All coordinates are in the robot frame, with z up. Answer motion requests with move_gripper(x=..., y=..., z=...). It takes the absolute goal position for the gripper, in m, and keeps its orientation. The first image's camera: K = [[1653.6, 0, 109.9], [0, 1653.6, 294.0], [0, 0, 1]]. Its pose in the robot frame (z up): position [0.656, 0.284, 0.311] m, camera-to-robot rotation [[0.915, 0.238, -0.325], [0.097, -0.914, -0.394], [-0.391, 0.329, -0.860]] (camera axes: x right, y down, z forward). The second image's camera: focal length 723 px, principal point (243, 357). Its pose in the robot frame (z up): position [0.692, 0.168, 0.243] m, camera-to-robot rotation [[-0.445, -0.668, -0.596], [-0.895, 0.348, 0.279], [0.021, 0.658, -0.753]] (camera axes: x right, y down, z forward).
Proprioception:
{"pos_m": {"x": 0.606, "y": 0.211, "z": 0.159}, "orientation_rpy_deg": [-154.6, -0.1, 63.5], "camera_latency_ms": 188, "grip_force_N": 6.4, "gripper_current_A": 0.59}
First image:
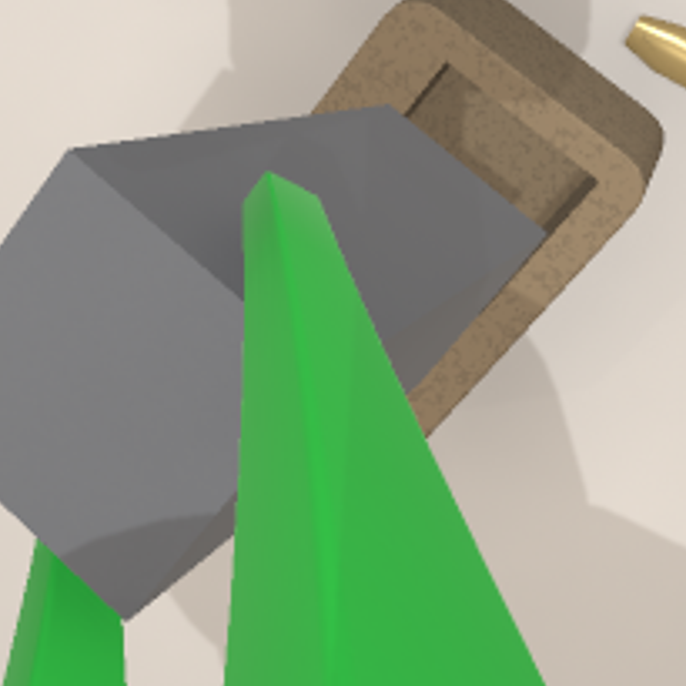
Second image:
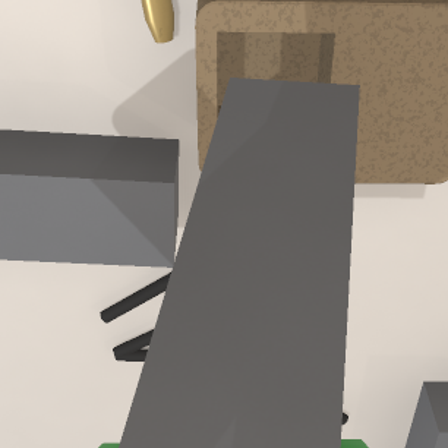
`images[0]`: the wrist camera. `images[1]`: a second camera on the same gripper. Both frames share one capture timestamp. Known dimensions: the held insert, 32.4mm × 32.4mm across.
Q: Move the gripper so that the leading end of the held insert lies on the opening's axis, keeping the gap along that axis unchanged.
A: move_gripper(x=0.610, y=0.213, z=0.159)
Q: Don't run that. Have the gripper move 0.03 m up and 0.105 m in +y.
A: move_gripper(x=0.606, y=0.316, z=0.189)
